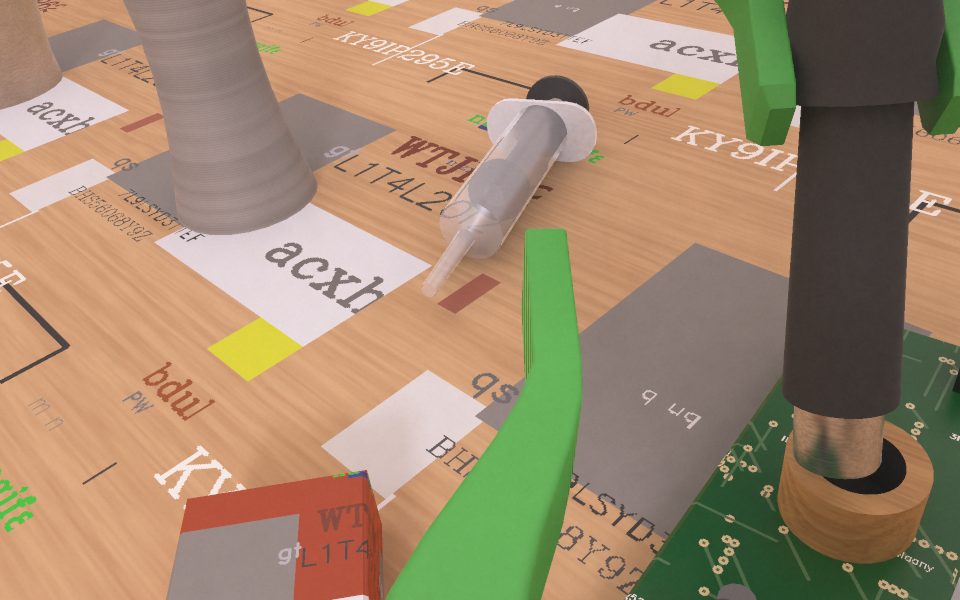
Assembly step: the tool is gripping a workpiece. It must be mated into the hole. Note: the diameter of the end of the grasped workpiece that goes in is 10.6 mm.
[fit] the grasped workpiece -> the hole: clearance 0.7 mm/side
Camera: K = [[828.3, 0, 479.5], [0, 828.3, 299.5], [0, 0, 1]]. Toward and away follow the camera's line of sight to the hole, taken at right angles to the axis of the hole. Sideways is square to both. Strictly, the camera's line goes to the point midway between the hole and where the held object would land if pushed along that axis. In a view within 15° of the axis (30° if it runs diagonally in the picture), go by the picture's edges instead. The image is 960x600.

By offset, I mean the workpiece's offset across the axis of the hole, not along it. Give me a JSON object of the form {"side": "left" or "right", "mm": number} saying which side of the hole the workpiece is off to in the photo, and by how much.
{"side": "left", "mm": 2.6}
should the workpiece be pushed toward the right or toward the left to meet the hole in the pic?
toward the right
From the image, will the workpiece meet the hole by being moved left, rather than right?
No
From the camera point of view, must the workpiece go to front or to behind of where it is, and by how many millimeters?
To behind, 5.7 mm
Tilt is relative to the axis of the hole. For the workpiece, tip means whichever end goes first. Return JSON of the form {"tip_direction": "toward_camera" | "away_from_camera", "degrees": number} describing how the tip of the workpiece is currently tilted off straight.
{"tip_direction": "toward_camera", "degrees": 17}
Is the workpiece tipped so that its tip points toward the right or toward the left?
Its tip points toward the right.
